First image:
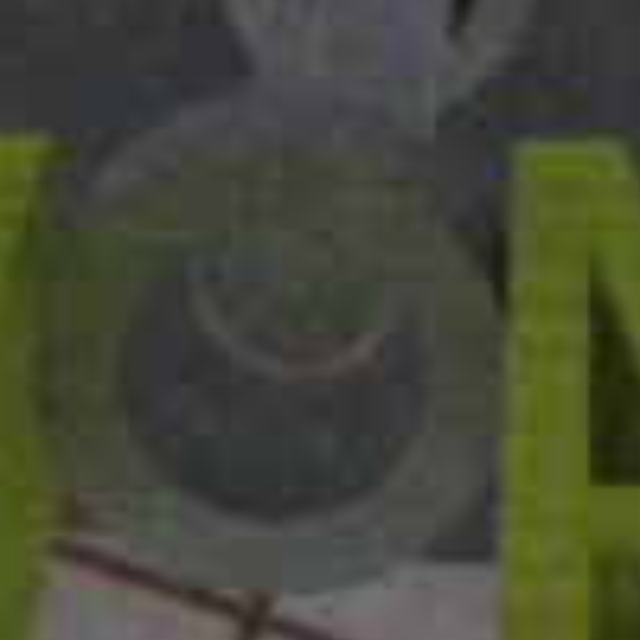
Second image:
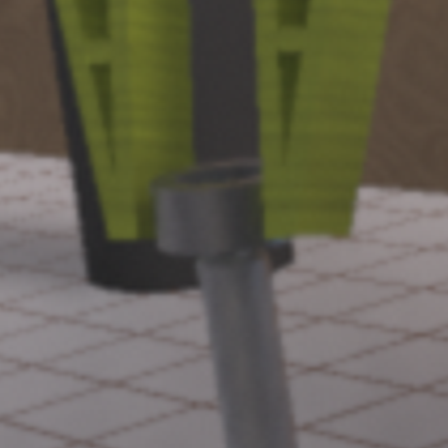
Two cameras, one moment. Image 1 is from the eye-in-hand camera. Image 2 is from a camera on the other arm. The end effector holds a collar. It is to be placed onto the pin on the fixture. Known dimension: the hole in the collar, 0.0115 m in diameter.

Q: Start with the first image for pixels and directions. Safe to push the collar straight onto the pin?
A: Yes. It's lined up and straight, so slide it straight on.

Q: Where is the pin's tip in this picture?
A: [295, 285]

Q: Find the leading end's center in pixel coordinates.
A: [290, 302]

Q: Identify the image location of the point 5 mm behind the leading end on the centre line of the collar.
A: [278, 348]

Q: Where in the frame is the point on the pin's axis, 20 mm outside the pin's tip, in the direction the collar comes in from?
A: [242, 489]

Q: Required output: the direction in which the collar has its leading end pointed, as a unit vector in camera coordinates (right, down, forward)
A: [0.01, -0.37, 0.93]

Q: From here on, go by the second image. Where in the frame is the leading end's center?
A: [231, 239]

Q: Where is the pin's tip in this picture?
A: [231, 249]

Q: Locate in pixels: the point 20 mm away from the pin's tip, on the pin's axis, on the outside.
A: [206, 89]

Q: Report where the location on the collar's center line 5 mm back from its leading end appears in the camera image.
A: [225, 198]

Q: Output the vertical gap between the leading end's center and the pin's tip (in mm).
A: 1 mm

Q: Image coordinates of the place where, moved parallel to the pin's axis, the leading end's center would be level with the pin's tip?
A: [232, 249]

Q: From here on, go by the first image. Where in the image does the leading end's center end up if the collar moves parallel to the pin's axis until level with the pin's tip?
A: [293, 291]

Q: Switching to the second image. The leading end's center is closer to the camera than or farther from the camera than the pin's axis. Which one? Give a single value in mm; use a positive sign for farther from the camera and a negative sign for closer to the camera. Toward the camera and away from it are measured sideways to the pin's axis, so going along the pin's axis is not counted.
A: 0

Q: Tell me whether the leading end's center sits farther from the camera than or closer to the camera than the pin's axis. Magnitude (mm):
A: 0 mm

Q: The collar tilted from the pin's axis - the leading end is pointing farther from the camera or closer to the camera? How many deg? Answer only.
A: 0 degrees
